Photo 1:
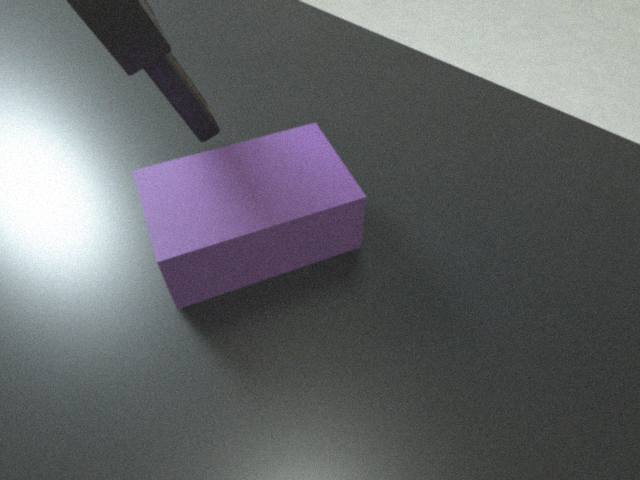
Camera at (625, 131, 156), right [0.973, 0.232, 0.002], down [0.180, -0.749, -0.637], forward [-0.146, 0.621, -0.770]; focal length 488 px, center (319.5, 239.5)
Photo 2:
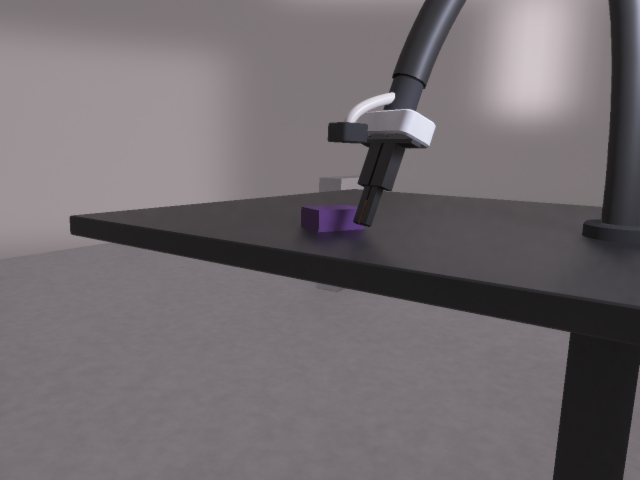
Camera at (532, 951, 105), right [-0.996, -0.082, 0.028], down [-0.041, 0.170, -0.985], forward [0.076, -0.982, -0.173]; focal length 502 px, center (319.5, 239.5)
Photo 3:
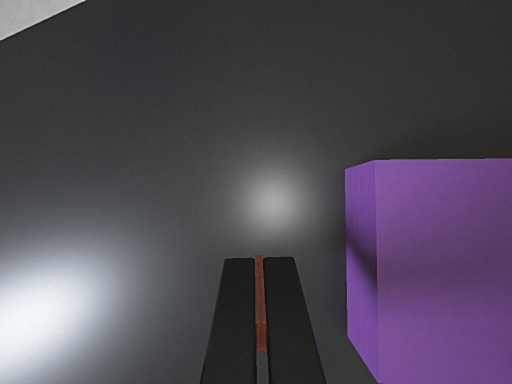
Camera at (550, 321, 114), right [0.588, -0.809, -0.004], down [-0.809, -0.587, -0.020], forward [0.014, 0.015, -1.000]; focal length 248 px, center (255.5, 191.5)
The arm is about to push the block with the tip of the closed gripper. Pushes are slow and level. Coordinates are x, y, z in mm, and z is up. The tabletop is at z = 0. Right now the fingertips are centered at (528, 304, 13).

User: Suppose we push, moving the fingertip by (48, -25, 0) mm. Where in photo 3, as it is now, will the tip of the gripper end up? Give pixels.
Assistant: (378, 206)

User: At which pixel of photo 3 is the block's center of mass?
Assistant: (419, 259)

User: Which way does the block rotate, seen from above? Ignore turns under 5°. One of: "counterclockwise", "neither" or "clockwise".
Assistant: clockwise

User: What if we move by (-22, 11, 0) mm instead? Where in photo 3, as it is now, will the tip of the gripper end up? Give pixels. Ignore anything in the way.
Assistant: (204, 294)
